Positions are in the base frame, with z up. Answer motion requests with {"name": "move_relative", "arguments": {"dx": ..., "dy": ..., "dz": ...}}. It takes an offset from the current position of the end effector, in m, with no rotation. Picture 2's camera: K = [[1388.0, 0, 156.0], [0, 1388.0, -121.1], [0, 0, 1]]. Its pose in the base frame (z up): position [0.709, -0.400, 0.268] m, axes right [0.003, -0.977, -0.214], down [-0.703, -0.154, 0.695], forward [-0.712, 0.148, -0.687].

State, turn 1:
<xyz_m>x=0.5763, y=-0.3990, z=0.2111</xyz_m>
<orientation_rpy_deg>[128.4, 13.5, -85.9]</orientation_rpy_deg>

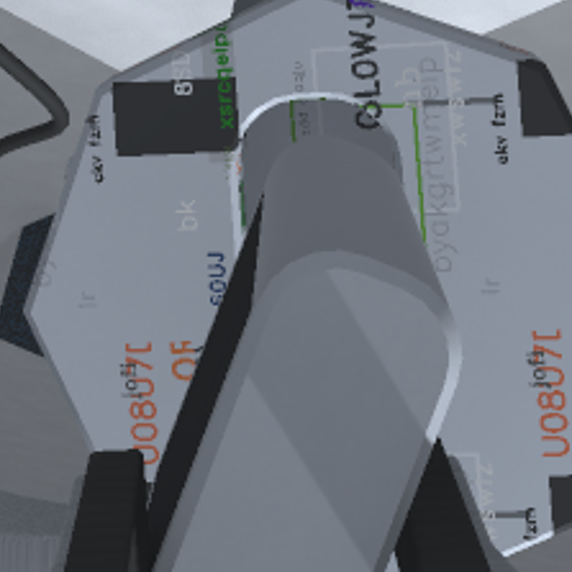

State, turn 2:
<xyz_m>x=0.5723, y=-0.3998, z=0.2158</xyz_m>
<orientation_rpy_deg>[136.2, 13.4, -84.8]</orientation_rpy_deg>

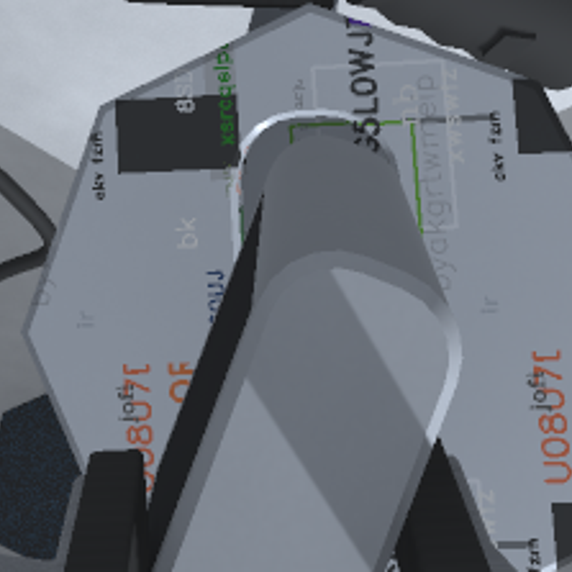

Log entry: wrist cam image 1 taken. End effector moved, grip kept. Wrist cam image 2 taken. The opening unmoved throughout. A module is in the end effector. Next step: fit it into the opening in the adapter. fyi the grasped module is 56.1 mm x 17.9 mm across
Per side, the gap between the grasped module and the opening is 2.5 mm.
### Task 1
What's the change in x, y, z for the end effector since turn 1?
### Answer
x=-0.0040, y=-0.0008, z=0.0047

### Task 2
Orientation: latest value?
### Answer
[136.2, 13.4, -84.8]
